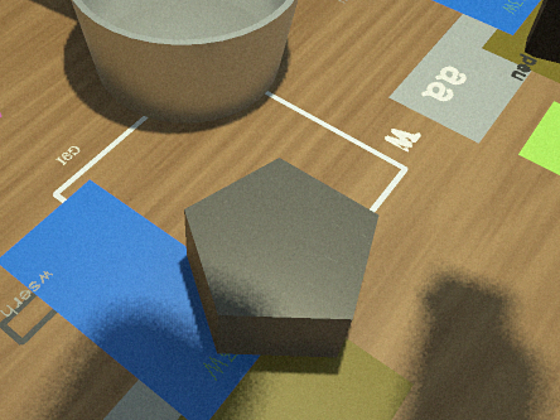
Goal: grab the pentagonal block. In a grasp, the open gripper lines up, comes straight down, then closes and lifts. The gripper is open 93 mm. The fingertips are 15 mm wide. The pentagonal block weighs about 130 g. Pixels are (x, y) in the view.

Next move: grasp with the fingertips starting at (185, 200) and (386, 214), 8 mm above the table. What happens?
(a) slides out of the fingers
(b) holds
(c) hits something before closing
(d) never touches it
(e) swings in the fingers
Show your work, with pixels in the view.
Way in: clear.
The fingers overlap it by 28 mm from their tips.
They meet a corner or a slope.
That's too steep for friction to hold.
Answer: a
